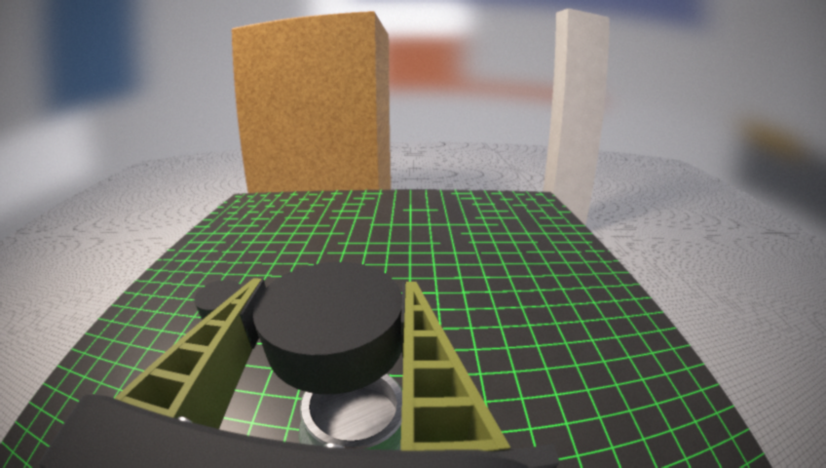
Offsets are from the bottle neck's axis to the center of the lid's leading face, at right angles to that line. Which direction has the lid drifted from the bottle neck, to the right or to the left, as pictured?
It has drifted to the left.

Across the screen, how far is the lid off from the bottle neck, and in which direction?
2.6 mm to the left

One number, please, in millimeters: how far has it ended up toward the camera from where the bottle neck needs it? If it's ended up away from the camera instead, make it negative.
-4.0 mm
